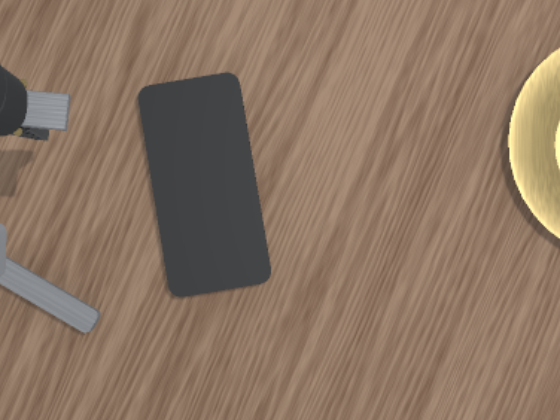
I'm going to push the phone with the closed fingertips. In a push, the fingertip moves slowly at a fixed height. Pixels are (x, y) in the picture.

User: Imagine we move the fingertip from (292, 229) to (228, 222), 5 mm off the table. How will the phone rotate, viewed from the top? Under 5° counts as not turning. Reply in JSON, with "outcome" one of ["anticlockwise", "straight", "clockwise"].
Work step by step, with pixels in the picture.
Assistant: In the picture, it goes mostly left.
The center of mass is at (204, 184).
The push's line passes below the center of mass.
Pushing left, below the center of mass, turns it clockwise.
Answer: {"outcome": "clockwise"}
